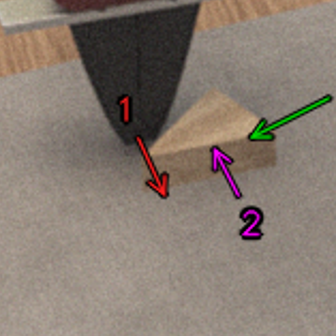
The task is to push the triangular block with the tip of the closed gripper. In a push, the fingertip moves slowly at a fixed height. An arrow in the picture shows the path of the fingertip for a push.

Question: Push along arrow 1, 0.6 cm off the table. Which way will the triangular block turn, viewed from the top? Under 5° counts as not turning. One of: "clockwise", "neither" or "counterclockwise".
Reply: counterclockwise
